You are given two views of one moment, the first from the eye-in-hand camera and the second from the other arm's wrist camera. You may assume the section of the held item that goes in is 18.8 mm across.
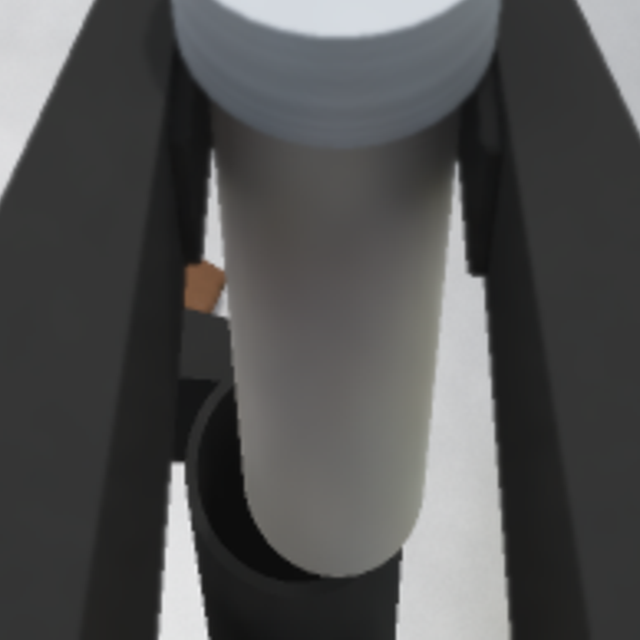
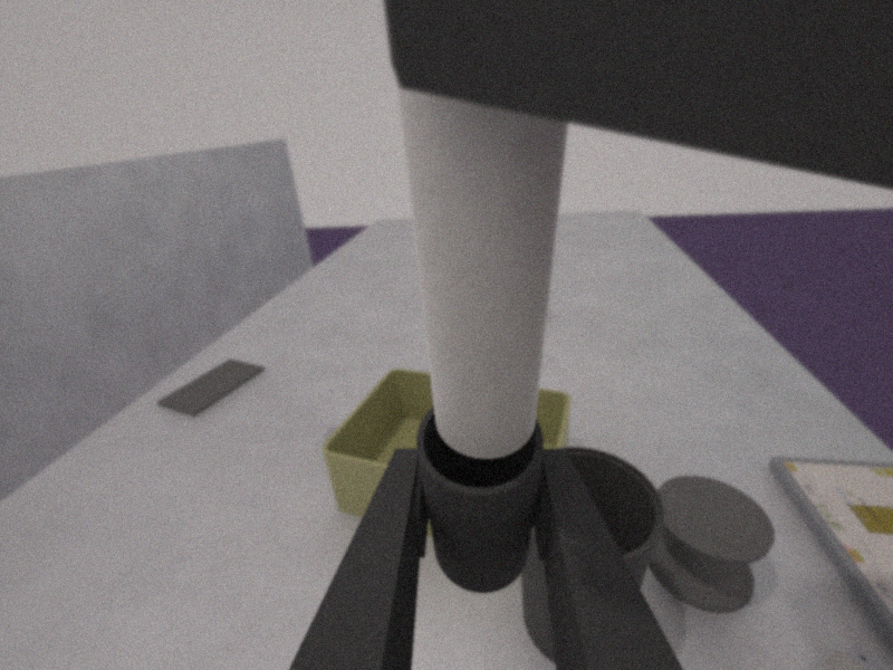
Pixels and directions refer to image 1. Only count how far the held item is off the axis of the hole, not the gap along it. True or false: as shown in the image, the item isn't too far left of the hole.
True
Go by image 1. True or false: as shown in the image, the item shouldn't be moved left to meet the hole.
False
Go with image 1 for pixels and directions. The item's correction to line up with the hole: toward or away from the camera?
Away
